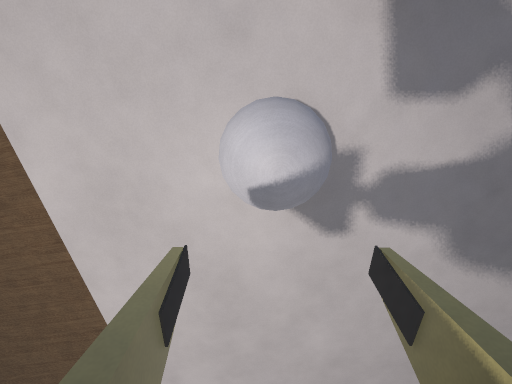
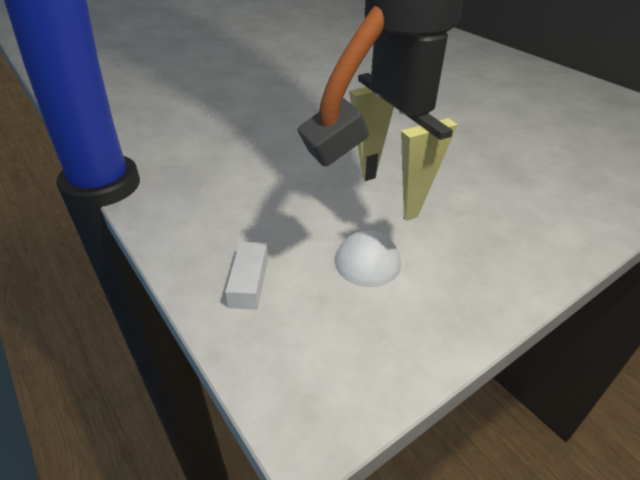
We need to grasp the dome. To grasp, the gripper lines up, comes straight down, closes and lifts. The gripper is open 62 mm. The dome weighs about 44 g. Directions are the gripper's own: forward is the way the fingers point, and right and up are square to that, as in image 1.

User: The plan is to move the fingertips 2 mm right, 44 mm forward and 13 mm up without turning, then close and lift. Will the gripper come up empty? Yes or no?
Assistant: Yes
